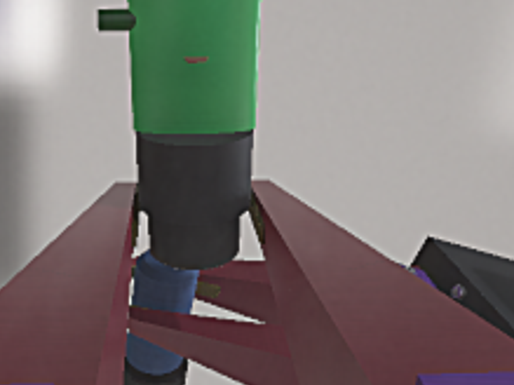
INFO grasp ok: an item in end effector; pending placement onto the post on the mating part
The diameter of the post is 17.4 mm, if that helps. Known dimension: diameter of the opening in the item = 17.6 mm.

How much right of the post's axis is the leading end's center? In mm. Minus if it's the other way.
6

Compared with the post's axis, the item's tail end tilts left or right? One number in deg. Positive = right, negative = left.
-9

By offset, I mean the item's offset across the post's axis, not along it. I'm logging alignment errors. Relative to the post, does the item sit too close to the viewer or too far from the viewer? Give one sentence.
It sits too close to the viewer.

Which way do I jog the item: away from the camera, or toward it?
away
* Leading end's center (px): (194, 247)
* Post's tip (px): (168, 258)
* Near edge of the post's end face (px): (166, 272)
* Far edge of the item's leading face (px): (196, 228)
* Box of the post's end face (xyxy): [144, 245, 192, 272]
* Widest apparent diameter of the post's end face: 49 px
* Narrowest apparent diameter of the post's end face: 26 px
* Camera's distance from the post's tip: 14.9 cm

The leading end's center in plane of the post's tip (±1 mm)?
No
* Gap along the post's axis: 13 mm
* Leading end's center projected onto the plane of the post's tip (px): (186, 291)
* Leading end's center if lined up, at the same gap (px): (175, 217)
